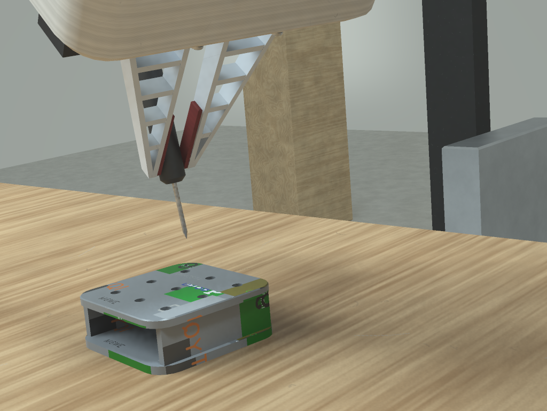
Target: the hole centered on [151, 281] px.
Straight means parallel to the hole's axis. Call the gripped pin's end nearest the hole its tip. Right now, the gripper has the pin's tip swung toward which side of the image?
Right
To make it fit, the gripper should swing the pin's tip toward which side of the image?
Left
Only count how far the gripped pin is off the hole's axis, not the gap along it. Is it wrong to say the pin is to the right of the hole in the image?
No
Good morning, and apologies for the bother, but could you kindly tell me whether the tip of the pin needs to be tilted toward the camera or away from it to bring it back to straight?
Away
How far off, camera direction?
26.4 mm too far from the camera.
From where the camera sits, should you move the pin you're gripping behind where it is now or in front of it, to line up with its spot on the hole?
In front
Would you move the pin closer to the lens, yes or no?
Yes
